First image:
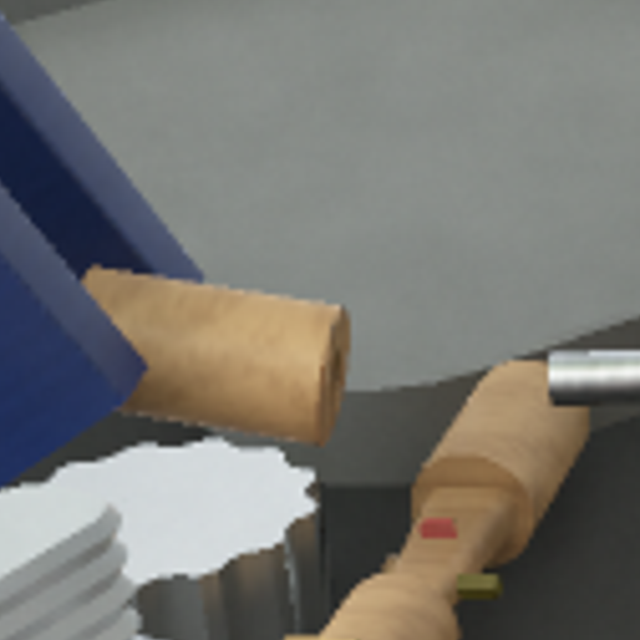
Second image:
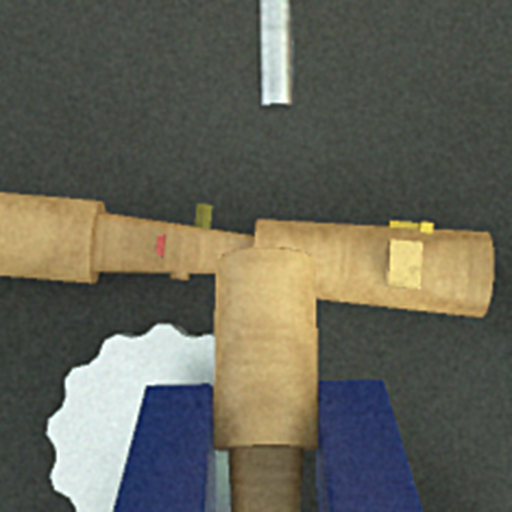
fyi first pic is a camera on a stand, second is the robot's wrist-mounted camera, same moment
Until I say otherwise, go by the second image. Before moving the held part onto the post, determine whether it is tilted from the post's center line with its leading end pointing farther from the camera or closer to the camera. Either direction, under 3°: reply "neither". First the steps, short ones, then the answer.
If it were straight, the held part would be seen about 86° from end-on
It's seen about 74° from end-on
Its rear end leans 86 - 74 = 12° closer to the camera, so its leading end points farther from the camera
Answer: Farther
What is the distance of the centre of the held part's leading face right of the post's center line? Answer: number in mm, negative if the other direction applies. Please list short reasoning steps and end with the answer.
Leading end at (265, 260), post at (277, 106)
Gap along the axis ≈ 21.3 mm
Pushed straight on, it lands at (263, 106)
Its miss has a component of 13.8 px left
Scale that way ≈ 7.17 px/mm
Offset = 13.8 / 7.17 = 1.9 mm
Answer: -1.9
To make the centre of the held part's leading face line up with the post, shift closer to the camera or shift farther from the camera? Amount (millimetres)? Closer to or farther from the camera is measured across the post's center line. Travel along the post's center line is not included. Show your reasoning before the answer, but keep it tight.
The second image: leading end at (265, 260), post at (277, 106)
The first image: leading end at (334, 376), post at (552, 380)
Let g be the gap along the axis, d the offset away from the second image's camera, and s the offset to the right in the second image
s ≈ -1.9 mm
In the second image it looks 20.7 mm out along the axis: 0.98 g + 0.22 d = 20.7
In the first image it looks -1.1 mm across the axis (down is positive): 0.92 d + 0.39 s = -1.1
Solving: g = 21.2 mm, d = -0.4 mm
Answer: 0.4 mm farther
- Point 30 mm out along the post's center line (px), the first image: (243, 392)
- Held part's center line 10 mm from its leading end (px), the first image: (233, 360)
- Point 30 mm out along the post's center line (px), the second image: (280, 324)
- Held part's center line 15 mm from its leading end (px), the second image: (265, 371)
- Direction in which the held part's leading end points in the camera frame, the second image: [-0.01, -0.94, 0.34]
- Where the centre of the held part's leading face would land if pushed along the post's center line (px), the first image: (555, 367)
